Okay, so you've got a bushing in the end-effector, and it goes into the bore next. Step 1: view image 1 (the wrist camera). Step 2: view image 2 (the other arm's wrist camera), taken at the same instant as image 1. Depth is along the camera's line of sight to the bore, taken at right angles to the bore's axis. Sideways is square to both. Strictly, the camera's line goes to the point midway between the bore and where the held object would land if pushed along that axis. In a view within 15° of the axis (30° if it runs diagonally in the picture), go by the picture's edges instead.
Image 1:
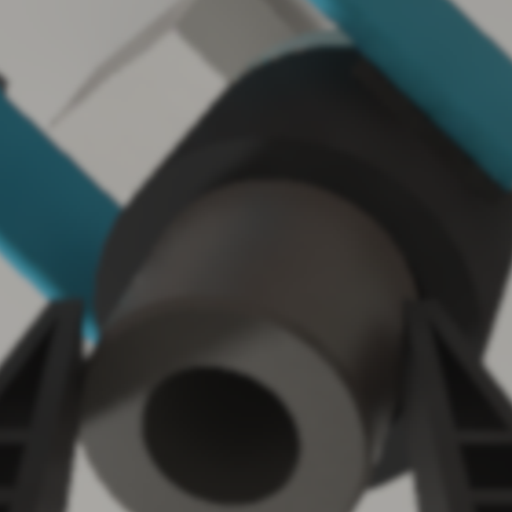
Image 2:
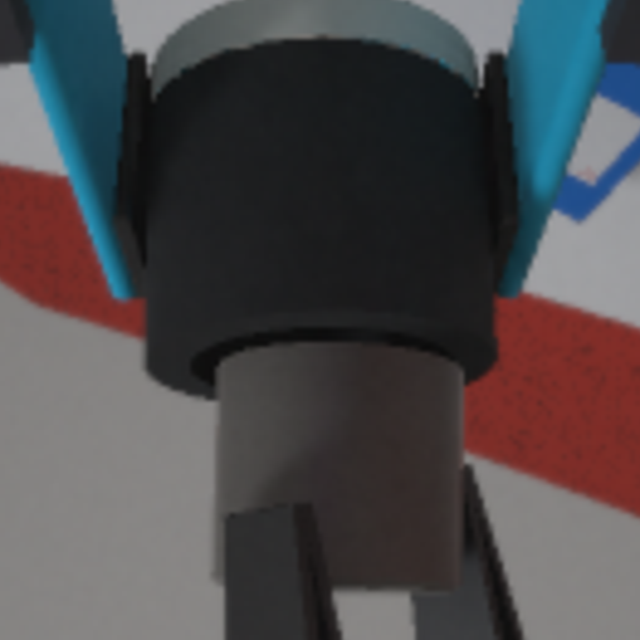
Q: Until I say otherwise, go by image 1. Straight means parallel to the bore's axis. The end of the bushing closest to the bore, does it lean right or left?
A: It leans left.
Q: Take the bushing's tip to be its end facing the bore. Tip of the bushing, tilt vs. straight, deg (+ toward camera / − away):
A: 3°
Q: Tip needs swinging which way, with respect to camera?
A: Away from the camera.
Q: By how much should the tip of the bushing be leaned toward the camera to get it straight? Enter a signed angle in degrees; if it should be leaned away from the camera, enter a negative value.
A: -3°
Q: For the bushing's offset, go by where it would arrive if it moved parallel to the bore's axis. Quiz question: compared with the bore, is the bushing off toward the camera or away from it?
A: Toward it
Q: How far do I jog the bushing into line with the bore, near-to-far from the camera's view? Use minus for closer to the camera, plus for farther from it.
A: +2.3 mm
